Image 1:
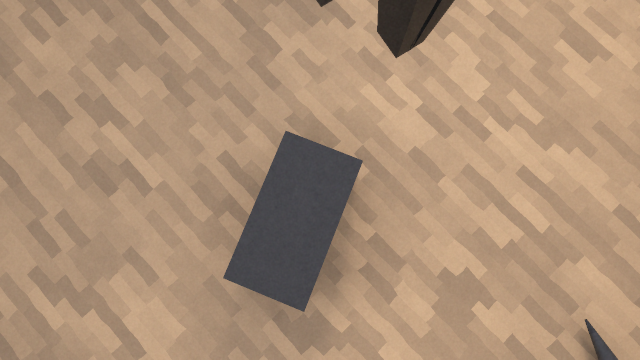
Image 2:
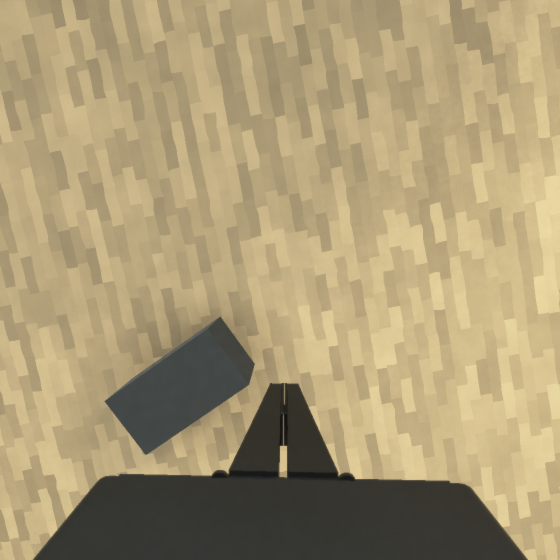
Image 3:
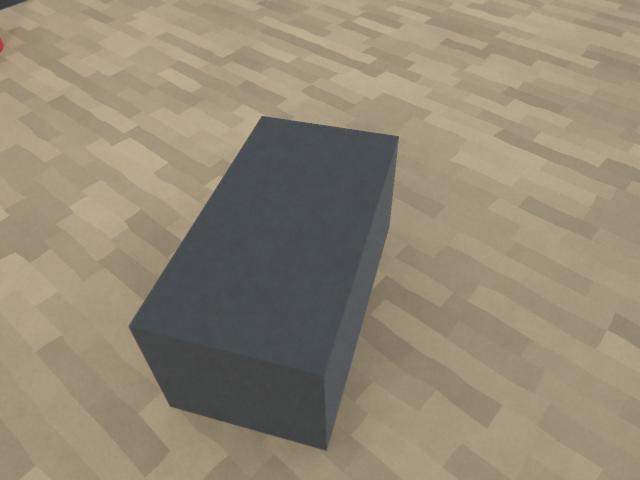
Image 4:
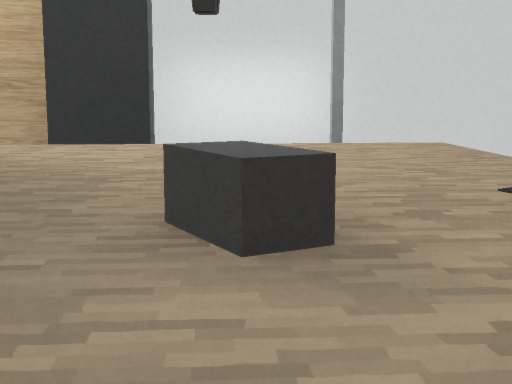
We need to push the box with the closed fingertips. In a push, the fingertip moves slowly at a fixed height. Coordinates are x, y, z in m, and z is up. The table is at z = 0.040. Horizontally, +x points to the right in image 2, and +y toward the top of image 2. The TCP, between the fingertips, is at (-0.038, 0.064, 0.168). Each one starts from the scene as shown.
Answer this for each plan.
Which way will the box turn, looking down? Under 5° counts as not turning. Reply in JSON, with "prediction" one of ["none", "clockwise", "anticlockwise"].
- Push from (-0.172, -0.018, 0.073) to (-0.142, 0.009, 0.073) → {"prediction": "none"}
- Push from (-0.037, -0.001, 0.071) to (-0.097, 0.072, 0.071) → {"prediction": "anticlockwise"}
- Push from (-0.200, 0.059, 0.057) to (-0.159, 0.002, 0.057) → {"prediction": "anticlockwise"}
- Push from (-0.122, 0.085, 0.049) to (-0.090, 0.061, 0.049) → {"prediction": "clockwise"}
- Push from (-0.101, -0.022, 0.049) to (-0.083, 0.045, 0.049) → {"prediction": "anticlockwise"}
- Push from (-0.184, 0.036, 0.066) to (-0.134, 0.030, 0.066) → {"prediction": "anticlockwise"}
